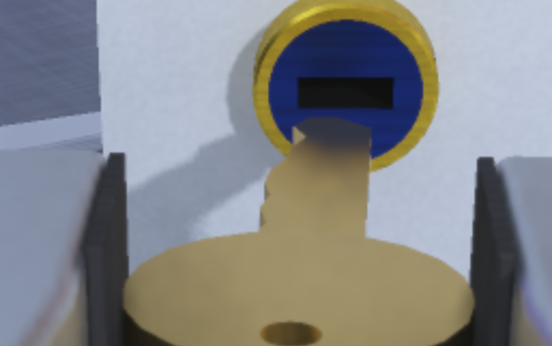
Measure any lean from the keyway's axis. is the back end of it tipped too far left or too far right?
left

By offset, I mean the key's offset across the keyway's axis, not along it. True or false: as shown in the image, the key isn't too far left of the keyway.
False

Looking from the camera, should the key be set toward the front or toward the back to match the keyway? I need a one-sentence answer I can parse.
It should be set toward the front.

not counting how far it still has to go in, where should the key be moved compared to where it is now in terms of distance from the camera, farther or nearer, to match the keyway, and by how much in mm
nearer, 1 mm

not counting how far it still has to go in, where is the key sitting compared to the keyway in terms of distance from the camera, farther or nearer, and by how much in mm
farther, 1 mm

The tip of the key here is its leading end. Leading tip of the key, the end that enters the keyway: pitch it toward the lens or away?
Toward the lens

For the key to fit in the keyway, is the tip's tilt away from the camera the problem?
Yes
